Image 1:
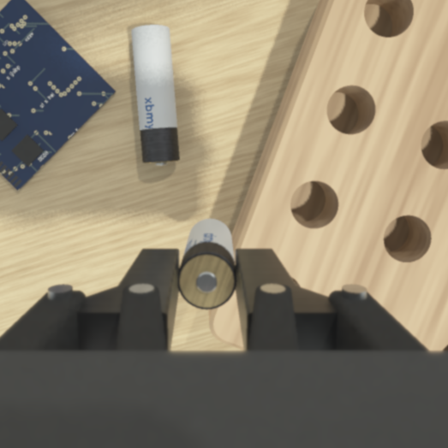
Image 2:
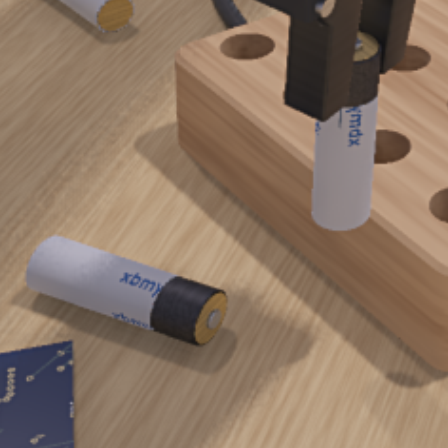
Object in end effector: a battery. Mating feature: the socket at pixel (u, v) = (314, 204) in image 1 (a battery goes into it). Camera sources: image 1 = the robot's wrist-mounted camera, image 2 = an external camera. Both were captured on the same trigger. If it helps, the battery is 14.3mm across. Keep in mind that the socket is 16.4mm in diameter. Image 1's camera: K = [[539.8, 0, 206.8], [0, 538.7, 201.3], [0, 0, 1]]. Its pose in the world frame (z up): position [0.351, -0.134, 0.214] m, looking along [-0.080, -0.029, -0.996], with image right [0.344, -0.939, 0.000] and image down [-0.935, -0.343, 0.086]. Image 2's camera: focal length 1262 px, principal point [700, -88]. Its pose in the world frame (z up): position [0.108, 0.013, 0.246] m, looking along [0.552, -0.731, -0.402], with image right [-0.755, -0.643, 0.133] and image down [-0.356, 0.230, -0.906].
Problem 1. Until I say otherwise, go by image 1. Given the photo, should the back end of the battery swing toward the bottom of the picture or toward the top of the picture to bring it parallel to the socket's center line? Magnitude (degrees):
up, 3°
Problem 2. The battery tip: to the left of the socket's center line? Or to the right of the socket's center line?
left
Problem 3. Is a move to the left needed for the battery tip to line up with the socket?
no
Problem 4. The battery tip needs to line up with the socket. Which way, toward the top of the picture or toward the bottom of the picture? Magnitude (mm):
up, 11.1 mm
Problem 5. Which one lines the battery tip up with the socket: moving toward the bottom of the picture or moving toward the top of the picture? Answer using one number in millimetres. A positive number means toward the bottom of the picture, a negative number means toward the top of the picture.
-11.1
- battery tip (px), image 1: [210, 239]
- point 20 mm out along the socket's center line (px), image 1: [327, 210]
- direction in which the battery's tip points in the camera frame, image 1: [0.02, -0.13, 0.99]
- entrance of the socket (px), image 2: [381, 146]
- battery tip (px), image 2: [341, 212]
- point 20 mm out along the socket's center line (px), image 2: [384, 85]
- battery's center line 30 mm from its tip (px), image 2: [346, 115]
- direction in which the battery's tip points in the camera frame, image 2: [-0.17, 0.89, 0.43]
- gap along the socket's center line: 5.3 mm
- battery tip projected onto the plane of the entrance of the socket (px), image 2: [340, 229]
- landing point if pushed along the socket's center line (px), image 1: [210, 237]
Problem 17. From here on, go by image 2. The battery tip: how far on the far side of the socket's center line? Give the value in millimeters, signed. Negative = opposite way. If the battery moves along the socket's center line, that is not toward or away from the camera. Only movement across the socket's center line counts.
-35.7
